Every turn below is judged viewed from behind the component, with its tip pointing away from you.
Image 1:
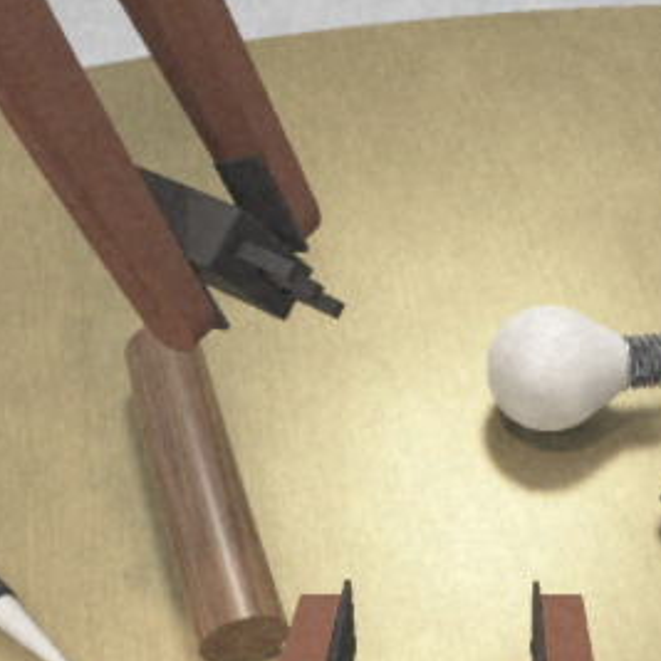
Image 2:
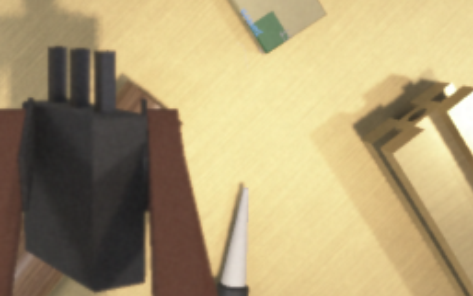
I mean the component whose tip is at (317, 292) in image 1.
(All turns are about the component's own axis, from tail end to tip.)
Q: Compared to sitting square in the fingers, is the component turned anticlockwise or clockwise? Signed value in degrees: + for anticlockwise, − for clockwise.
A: -30
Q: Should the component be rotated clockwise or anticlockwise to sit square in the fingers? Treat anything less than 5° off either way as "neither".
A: Anticlockwise
